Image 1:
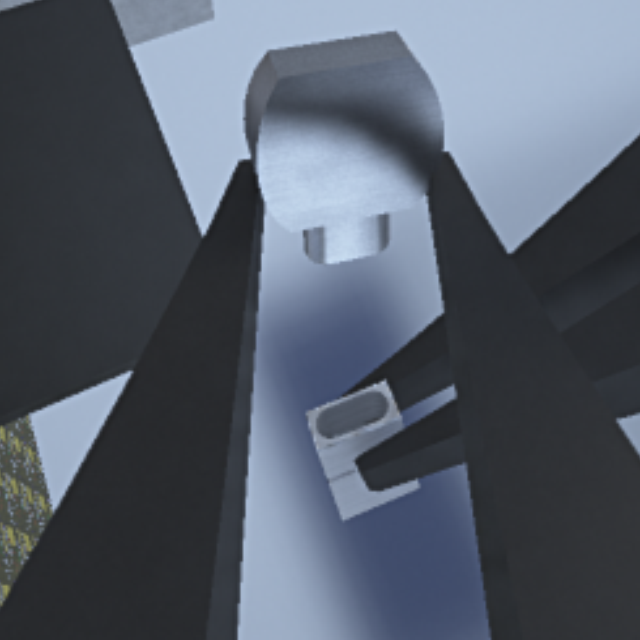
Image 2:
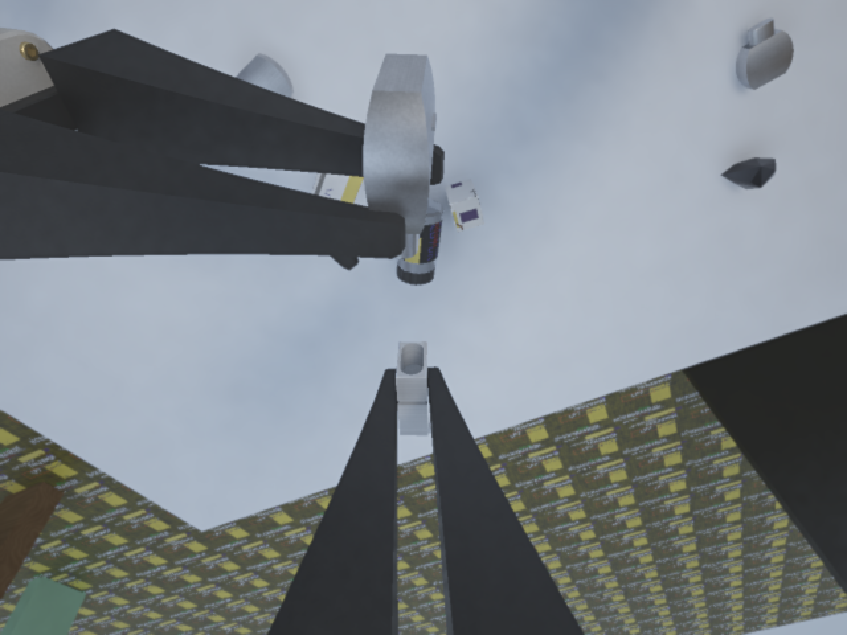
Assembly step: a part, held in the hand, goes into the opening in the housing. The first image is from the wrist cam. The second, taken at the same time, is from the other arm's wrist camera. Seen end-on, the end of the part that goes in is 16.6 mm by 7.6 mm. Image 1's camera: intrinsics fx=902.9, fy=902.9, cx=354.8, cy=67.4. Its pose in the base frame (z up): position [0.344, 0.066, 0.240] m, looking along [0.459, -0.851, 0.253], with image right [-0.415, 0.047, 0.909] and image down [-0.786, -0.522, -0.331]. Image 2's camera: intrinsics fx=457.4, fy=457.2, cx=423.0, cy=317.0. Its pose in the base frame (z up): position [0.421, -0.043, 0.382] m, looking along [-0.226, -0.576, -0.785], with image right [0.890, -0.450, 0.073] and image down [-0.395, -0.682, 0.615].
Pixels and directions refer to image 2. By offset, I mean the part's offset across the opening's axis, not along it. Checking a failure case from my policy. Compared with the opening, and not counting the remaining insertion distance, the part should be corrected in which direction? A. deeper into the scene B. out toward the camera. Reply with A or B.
A

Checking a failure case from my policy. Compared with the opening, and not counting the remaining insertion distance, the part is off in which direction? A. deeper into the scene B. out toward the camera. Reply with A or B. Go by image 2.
B

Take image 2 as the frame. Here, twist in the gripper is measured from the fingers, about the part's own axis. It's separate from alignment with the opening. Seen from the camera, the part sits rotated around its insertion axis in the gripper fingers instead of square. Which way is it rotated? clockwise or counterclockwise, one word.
counterclockwise

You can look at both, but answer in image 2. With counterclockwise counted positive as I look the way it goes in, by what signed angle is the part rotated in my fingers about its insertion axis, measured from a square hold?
13.6°

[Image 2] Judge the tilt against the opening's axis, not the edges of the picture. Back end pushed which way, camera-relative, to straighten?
Away from the camera.

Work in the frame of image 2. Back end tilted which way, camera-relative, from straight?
Toward the camera.

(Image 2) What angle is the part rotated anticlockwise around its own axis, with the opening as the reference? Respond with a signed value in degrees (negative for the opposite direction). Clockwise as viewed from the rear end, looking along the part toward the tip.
-2.2

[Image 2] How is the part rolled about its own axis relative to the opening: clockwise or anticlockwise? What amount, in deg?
Clockwise, 2.2°

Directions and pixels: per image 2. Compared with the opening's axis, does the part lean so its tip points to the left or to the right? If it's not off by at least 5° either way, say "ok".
ok

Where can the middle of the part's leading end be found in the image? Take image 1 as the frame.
[347, 246]

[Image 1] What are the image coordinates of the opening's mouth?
[352, 414]

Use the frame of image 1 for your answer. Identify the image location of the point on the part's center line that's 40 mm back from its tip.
[340, 65]

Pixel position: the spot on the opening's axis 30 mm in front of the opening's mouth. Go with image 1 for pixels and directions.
[325, 328]

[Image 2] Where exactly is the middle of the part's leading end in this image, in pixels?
[405, 240]

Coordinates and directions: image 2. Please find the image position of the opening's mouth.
[412, 358]

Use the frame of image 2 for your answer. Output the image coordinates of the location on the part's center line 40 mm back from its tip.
[402, 83]

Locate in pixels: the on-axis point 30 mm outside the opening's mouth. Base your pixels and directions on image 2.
[408, 285]

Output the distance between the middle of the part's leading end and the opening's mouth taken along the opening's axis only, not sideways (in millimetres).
49.4 mm

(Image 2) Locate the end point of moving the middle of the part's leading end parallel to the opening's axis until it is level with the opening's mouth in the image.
[411, 375]

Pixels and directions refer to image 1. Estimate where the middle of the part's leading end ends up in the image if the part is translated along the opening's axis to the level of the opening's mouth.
[388, 398]

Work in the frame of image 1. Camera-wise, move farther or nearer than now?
Nearer
